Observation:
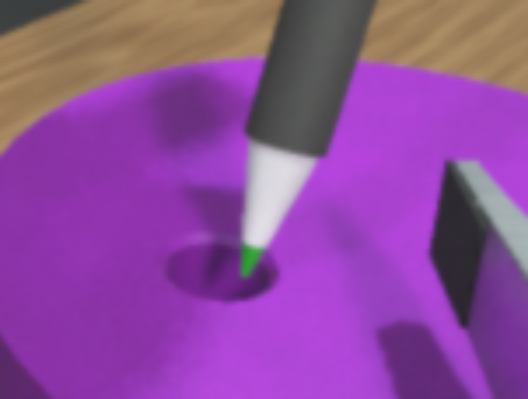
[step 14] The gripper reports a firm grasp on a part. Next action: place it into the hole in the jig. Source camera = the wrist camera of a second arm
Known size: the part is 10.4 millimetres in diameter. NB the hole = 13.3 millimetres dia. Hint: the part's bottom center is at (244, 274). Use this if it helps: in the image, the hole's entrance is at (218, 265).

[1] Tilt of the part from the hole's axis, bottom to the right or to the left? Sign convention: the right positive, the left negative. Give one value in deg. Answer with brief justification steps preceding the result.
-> Bottom at (244, 274)
30 mm back along its center line: (317, 38)
If it were straight, that would be at (281, 51)
The difference has a component of 36.4 px to the right
At about 8.91 px/mm, that's 36.4 / 8.91 = 4.1 mm
Its tail end leans asin(4.1 / 30) = 8° that way, so its bottom points to the left
Answer: -8
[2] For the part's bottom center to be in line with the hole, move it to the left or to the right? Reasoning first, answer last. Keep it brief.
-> Bottom at (244, 274), hole at (218, 265)
Gap along the axis ≈ 1.0 mm
Pushed straight in, it lands at (243, 281)
Its miss has a component of 27.1 px to the right
Scale that way ≈ 8.0 px/mm
Offset = 27.1 / 8.0 = 3.4 mm
Answer: Left
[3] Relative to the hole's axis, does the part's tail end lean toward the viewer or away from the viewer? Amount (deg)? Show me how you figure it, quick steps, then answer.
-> If it were straight, the part would be seen about 56° from end-on
It's seen about 73° from end-on
Its tail end leans 73 - 56 = 17° away from the viewer, so its bottom points toward the viewer
Answer: 17 deg away
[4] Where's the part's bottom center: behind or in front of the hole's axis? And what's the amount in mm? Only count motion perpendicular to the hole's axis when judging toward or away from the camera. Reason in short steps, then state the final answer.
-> Bottom at (244, 274), hole at (218, 265)
Gap along the axis ≈ 1.0 mm
Pushed straight in, it lands at (243, 281)
Its miss has a component of 11.6 px toward the viewer
Scale that way ≈ 4.48 px/mm
Offset = 11.6 / 4.48 = 2.6 mm
Answer: 2.6 mm in front
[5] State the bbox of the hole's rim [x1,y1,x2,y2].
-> [166, 236, 270, 296]
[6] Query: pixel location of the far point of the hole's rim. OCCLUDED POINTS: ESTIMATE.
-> (223, 237)
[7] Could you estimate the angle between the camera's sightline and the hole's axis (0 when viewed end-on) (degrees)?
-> 56
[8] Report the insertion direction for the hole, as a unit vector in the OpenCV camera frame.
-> [-0.07, 0.83, 0.56]
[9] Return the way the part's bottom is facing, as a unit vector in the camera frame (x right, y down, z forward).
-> [-0.25, 0.92, 0.30]
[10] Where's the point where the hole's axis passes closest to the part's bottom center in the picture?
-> (219, 258)
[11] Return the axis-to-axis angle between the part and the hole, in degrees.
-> 19
